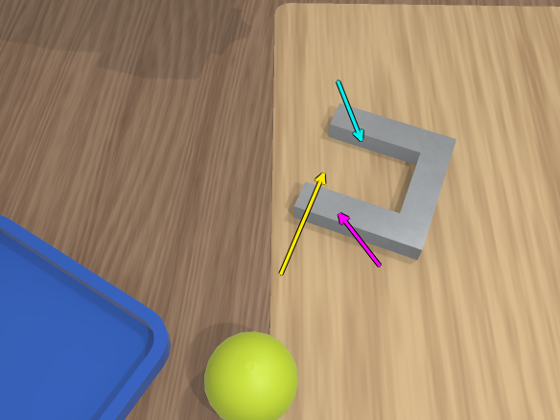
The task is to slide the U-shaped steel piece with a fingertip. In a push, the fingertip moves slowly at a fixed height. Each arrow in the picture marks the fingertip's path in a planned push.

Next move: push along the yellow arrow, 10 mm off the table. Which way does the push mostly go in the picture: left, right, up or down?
up

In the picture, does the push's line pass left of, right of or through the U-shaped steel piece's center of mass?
Left of it

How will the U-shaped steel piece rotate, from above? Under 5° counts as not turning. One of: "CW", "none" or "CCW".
CW
